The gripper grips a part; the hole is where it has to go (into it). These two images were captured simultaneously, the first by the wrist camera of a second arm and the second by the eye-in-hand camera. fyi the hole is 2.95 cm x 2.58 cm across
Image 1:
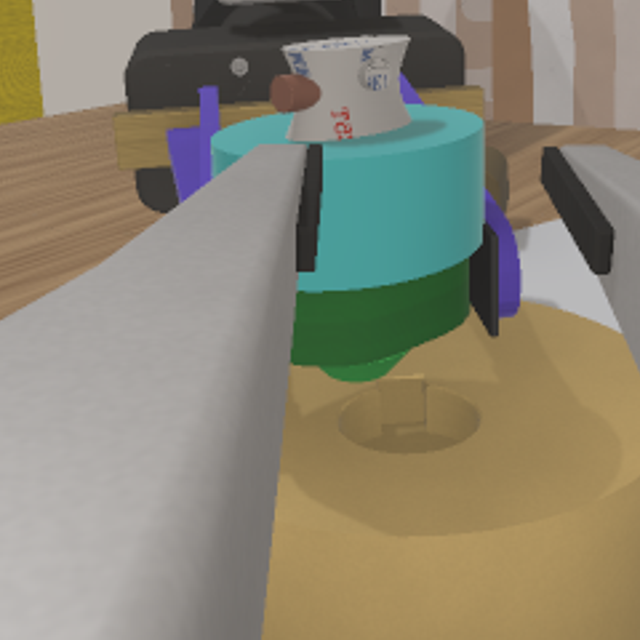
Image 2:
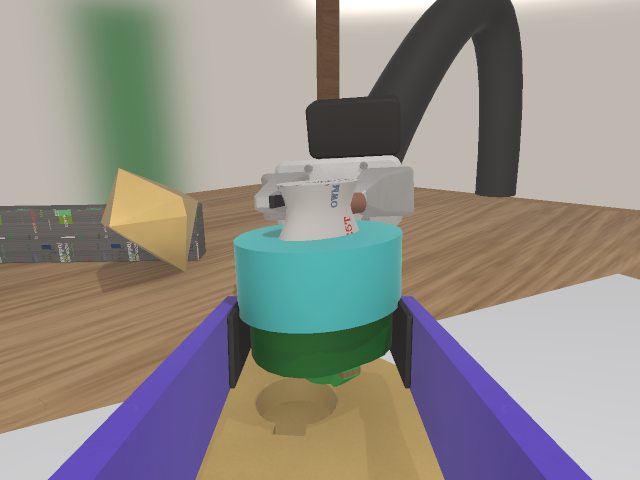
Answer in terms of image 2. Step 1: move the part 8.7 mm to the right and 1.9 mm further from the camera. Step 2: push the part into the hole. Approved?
No. That move goes the wrong way. Tilt the part's top 2° nearer to the camera, pivoting on its tip. Twist it 37° clockwise, as seen from its top. Move the part 8.7 mm to the left and 1.9 mm further from the camera. Then push it straight in.
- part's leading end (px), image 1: [357, 365]
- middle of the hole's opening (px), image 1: [408, 416]
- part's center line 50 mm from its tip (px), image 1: [349, 95]
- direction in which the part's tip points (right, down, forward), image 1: [0.03, 0.98, 0.20]
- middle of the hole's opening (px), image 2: [296, 398]
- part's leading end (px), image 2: [323, 373]
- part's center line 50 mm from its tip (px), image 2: [319, 214]
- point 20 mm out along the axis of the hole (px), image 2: [295, 342]
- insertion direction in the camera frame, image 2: [0.01, 0.97, 0.26]
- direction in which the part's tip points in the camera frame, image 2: [0.02, 0.98, 0.22]
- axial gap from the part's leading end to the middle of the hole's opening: 10.1 mm
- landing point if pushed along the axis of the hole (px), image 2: [324, 401]
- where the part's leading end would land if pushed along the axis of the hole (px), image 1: [360, 417]

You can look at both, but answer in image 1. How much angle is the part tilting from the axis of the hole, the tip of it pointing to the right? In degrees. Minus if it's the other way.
-1

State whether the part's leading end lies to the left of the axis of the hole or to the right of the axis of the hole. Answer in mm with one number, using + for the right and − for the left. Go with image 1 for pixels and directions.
-9.0

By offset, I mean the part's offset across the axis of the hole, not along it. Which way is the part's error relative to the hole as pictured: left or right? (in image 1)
Left
